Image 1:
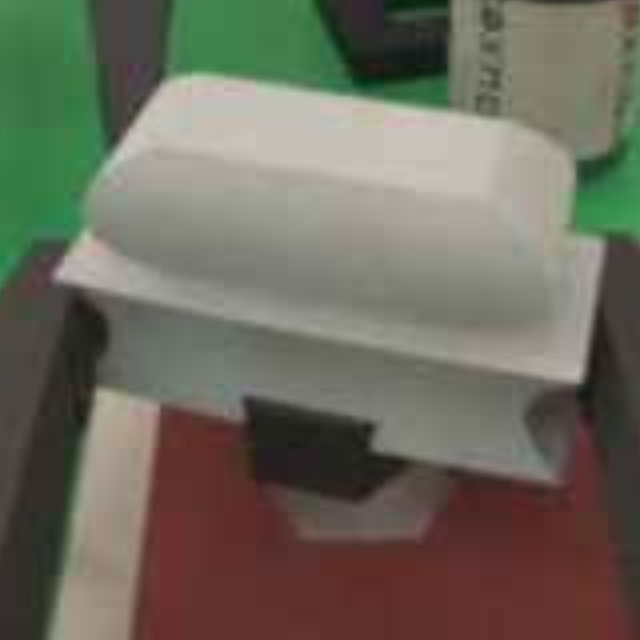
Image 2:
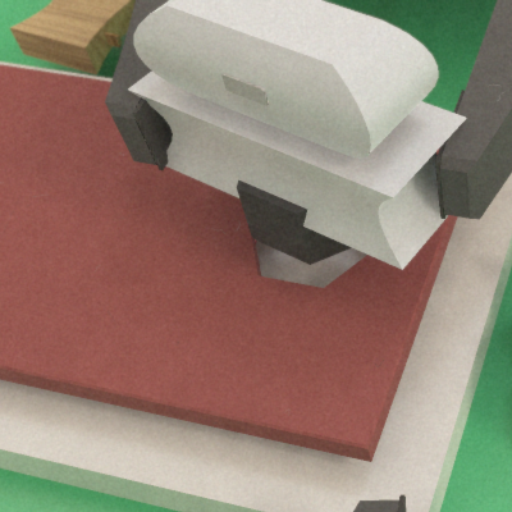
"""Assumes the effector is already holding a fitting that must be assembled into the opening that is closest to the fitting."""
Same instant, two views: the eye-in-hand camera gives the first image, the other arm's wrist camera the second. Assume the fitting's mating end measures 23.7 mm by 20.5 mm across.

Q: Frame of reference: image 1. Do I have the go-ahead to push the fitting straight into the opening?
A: Not yet. Tilt the fitting's top 3° further from the camera, pivoting on its bottom. Turn it 16° anticlockwise, as seen from its top. Shift the fitting 2.7 mm to the right. Then slide it straight in.
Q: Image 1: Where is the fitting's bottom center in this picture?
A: (333, 423)
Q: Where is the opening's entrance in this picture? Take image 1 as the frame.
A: (358, 466)
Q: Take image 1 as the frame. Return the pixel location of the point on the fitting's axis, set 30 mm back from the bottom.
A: (333, 211)
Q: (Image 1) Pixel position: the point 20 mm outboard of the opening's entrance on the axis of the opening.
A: (359, 334)
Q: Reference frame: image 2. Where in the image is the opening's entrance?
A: (311, 236)
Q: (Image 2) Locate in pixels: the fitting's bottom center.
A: (318, 216)
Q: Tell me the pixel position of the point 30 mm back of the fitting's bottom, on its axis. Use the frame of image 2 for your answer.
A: (285, 67)
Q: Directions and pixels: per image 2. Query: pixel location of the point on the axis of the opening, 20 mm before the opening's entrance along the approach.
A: (289, 154)
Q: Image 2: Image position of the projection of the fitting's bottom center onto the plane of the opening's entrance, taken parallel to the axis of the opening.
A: (324, 241)
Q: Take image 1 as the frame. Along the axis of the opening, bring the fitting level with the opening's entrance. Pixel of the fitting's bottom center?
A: (334, 463)
